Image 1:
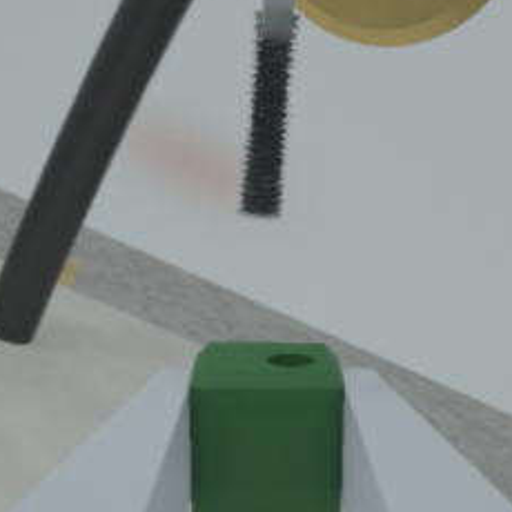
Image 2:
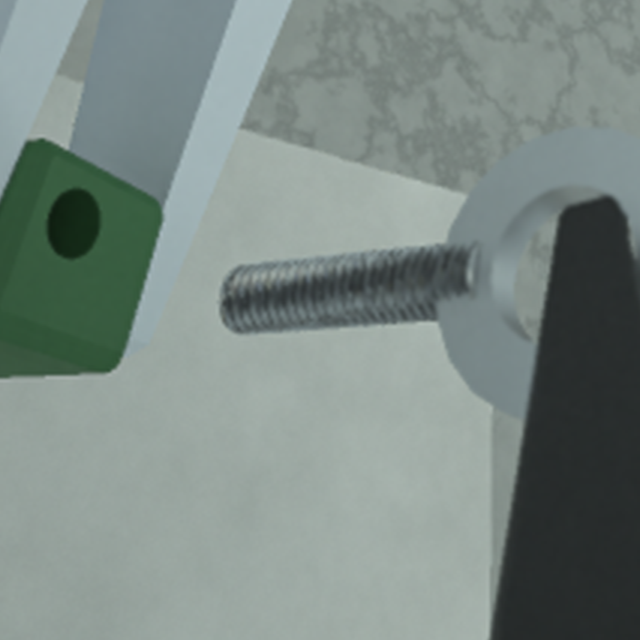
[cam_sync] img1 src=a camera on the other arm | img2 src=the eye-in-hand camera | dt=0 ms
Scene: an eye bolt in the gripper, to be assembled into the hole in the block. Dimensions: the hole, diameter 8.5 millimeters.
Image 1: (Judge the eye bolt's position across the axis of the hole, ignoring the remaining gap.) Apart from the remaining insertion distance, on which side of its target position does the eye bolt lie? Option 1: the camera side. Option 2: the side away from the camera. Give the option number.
2
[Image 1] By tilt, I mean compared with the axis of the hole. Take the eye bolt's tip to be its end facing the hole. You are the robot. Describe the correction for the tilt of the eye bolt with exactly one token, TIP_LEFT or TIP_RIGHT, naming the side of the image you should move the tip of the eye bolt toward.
TIP_RIGHT
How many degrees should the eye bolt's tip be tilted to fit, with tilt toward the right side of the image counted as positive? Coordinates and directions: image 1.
5°
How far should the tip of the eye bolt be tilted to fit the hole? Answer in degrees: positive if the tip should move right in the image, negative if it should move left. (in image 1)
+5°
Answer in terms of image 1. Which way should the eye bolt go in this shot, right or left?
It should go right.
